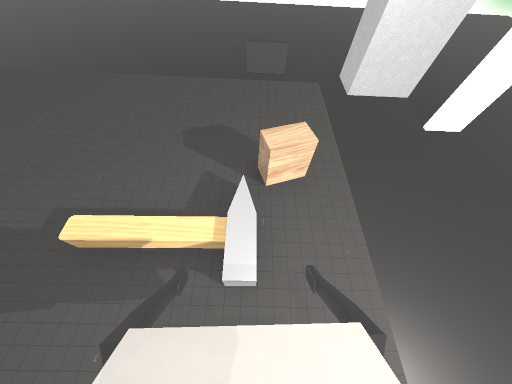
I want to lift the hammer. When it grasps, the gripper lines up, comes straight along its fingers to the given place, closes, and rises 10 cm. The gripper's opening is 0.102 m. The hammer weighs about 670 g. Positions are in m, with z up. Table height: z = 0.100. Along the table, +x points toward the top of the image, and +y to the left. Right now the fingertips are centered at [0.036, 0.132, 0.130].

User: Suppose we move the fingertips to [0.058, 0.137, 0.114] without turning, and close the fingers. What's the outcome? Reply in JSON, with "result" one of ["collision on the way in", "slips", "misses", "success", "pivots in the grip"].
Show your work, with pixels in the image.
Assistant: Open fingertips: [190, 252] and [292, 251]
Their height above the table: 0.014 m
Way in: clear.
The fingers overlap it by 0.028 m from their tips.
Width at the pads: 0.029 m
Once gripped, the pads press on it head-on.
Weight: about 670 g
Center of mass: [233, 234]
The pads can hold that.
Answer: {"result": "success"}
